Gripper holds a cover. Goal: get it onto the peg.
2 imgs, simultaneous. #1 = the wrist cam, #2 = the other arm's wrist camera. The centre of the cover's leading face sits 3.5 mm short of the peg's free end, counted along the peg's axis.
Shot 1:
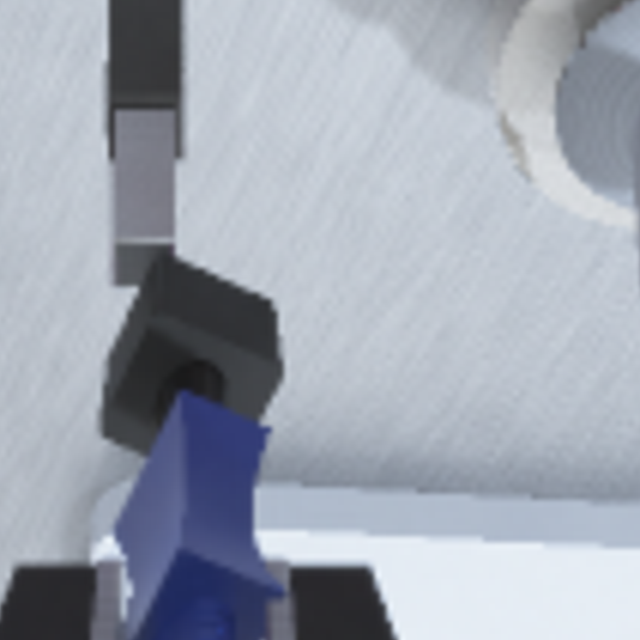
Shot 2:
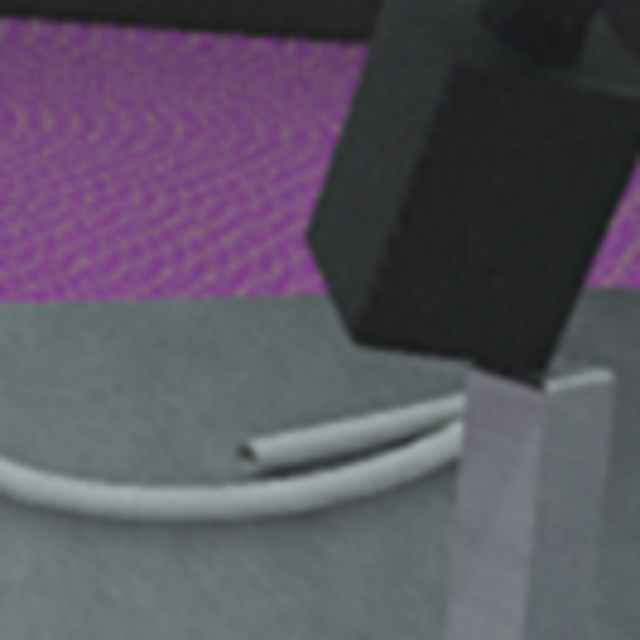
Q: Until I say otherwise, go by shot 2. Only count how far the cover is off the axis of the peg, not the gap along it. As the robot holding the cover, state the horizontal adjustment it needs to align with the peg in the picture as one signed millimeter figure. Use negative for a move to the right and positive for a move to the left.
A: -9 mm
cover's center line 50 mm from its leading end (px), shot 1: (190, 526)
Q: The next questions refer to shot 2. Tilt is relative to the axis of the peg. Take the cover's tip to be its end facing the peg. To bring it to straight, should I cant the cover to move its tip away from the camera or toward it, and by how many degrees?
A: Tip toward the camera, 14.0°
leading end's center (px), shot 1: (190, 333)
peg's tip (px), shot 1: (143, 265)
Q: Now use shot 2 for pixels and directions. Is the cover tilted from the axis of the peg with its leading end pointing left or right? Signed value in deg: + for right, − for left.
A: -15.9
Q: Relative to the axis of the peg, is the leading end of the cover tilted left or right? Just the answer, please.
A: left
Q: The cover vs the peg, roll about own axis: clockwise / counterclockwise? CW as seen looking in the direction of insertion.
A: clockwise
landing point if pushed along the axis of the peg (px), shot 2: (418, 353)
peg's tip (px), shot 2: (541, 365)
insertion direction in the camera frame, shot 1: [-0.01, -0.68, 0.73]
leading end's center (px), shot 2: (421, 304)
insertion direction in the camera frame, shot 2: [-0.04, 0.96, 0.29]
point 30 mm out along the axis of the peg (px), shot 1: (141, 456)
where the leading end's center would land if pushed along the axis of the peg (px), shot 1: (190, 312)
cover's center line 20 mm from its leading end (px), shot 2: (524, 44)
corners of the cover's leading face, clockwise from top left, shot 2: (298, 235), (485, 264), (551, 377), (350, 349)
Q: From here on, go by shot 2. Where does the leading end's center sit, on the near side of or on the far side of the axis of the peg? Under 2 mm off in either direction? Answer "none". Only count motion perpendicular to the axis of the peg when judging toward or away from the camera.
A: none
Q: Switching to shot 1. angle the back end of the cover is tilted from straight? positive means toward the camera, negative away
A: +21.1°
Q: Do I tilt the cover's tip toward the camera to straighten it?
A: Yes.
